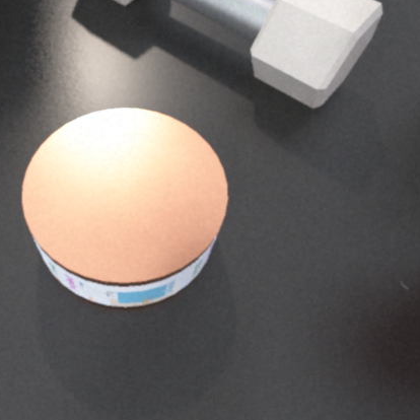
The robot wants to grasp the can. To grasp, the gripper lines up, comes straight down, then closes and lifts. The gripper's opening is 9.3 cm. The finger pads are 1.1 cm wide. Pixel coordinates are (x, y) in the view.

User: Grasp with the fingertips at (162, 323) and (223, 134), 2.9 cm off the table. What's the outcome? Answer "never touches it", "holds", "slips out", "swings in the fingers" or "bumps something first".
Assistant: slips out
